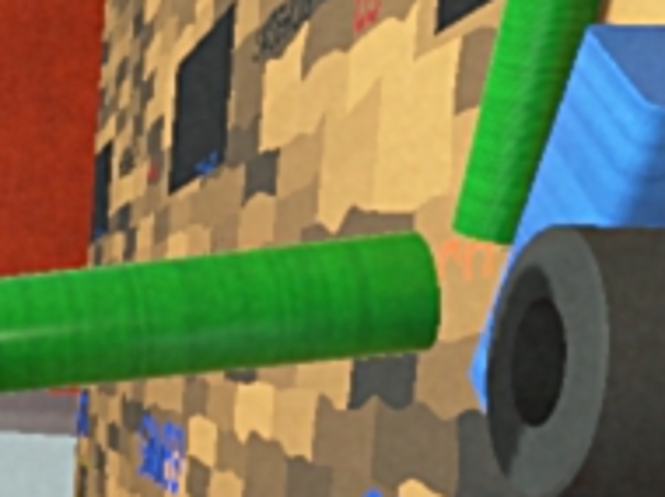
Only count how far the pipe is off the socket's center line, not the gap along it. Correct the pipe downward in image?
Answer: Yes

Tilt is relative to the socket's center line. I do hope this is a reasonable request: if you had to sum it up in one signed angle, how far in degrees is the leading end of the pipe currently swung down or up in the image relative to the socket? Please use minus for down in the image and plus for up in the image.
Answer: +10°

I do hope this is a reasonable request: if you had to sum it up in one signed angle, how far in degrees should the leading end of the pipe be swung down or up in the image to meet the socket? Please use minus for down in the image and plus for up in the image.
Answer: -10°
